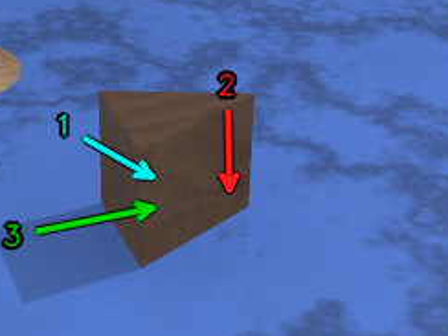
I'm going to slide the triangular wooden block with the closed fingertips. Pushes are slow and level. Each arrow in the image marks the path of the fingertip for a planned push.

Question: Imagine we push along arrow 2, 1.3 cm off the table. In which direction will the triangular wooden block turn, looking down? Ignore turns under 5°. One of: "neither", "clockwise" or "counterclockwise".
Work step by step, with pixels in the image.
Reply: The push goes from (227, 111) to (229, 189).
In the image, it goes mostly down.
The center of mass is at (164, 169). Projected to the push's height, it's at (164, 188).
The push's line passes right of the center of mass.
Pushing down, right of the center of mass, turns it clockwise.
Answer: clockwise
